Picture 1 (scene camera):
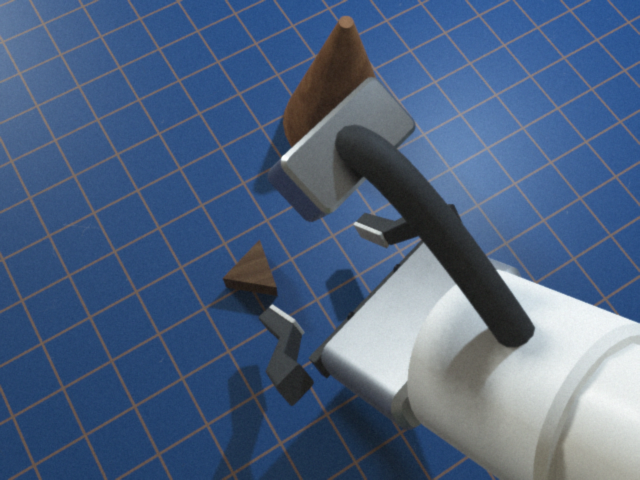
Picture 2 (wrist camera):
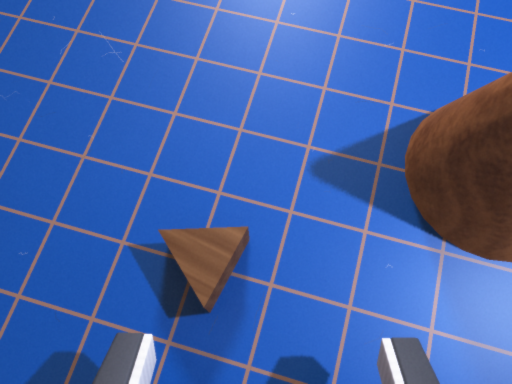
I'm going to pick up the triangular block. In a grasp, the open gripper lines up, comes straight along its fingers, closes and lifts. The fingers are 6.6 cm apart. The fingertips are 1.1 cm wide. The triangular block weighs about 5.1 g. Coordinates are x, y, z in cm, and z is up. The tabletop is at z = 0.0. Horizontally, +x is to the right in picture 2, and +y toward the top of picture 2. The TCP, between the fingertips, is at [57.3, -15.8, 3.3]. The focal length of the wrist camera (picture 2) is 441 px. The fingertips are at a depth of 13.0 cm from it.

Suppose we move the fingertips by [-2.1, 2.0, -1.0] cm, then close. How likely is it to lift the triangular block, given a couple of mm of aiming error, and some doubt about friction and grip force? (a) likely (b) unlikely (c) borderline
b

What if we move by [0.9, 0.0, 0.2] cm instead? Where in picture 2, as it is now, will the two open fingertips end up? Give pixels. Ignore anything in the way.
[183, 346] and [411, 350]

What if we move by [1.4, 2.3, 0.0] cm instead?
[206, 268] and [417, 271]
